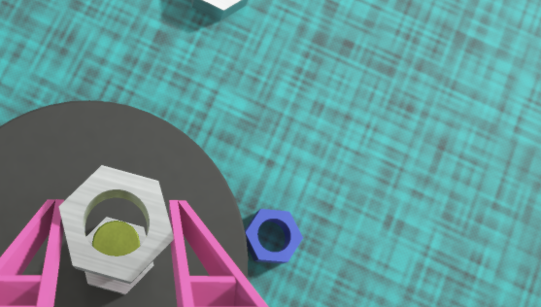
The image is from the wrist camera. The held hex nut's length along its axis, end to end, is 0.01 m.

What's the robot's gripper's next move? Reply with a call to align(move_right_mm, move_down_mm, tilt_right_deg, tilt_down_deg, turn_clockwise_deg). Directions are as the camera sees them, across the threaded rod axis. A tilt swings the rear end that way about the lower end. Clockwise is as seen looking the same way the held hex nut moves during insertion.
align(0.0, 0.1, 0, 0, 0)

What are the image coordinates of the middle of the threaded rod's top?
(116, 244)

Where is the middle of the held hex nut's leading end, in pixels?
(116, 228)

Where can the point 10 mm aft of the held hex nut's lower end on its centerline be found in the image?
(116, 222)

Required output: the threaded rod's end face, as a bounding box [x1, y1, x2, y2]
[92, 220, 139, 268]

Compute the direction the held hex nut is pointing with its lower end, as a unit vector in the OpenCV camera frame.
[-0.03, 0.27, 0.96]

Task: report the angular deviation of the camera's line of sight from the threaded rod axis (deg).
5

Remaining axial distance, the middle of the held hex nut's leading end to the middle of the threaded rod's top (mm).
Unclear when looking along the axis: about 17 to 36 mm. A look from the side would help.

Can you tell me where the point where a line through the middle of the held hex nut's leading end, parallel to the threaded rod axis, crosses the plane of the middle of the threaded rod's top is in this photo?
(116, 244)

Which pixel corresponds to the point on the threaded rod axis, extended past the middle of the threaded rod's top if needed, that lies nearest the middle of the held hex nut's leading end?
(116, 229)

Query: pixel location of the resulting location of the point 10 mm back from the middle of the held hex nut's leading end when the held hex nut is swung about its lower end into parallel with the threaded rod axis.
(116, 222)
